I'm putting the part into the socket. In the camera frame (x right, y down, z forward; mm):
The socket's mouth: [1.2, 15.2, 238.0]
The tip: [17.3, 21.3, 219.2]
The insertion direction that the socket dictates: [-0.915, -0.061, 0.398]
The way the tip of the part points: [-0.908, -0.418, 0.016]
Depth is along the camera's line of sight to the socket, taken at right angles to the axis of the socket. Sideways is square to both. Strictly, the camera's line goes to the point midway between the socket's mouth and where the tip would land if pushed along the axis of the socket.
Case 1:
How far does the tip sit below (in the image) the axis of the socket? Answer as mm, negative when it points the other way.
5.8
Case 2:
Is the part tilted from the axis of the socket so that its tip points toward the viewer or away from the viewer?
toward
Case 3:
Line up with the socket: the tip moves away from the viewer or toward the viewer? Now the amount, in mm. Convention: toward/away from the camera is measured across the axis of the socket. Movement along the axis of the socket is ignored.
10.2 mm away
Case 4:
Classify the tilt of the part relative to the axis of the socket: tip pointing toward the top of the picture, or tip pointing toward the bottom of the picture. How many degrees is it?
19° up
